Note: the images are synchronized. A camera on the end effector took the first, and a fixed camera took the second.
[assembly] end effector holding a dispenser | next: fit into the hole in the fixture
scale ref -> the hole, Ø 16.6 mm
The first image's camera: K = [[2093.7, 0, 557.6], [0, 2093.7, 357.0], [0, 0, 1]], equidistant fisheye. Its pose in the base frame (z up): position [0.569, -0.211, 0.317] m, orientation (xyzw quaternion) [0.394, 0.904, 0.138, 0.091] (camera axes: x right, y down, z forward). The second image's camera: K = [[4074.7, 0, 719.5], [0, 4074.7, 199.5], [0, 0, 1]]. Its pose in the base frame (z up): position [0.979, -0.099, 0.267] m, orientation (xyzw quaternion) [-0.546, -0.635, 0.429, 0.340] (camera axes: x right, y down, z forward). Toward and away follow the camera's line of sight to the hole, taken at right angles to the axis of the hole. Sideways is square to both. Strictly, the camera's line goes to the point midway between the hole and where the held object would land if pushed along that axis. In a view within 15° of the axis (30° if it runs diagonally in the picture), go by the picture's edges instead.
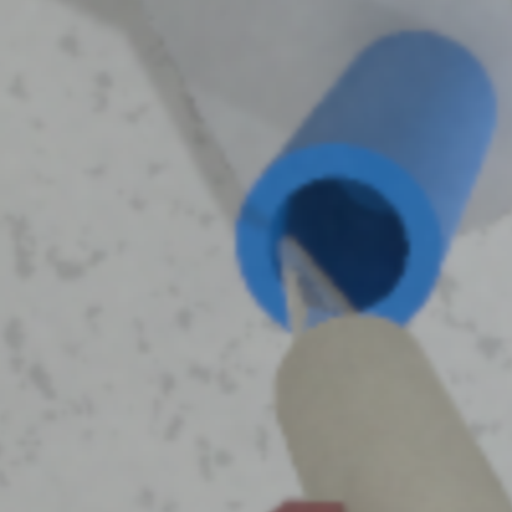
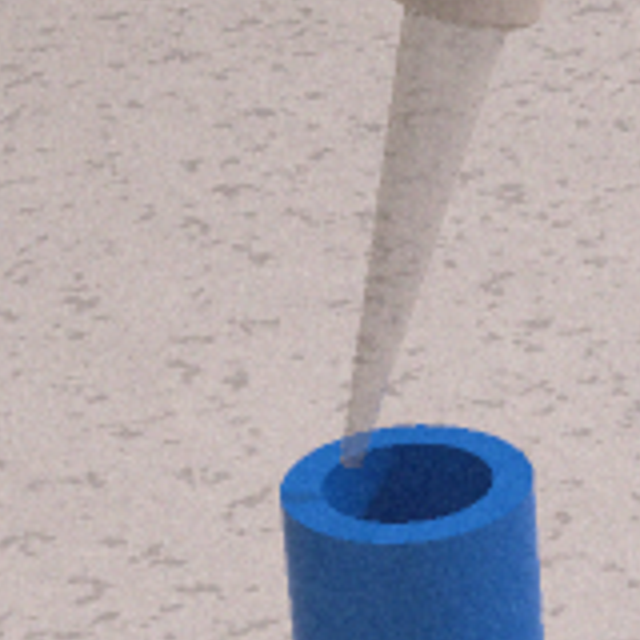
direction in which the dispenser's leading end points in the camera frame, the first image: [-0.25, -0.34, 0.90]
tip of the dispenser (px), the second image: (350, 464)

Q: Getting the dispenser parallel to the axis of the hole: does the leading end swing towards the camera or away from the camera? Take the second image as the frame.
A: away

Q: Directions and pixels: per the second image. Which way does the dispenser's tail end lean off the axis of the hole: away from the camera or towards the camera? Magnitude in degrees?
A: 6° away

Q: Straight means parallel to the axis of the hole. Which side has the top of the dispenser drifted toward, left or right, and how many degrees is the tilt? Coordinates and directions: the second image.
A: Right, 17°

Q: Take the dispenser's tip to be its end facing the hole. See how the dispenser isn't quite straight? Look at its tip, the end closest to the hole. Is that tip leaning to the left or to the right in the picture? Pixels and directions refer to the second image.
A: Left
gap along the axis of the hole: 0.32 cm
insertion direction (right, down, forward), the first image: [0.06, -0.32, 0.94]
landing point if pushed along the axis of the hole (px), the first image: (292, 237)
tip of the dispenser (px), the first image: (287, 244)
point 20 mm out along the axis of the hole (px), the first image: (308, 297)
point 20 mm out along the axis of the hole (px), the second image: (392, 293)
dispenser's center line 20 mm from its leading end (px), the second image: (396, 269)
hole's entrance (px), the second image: (407, 482)
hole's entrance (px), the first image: (337, 246)
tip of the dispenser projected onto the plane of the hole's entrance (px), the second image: (352, 494)
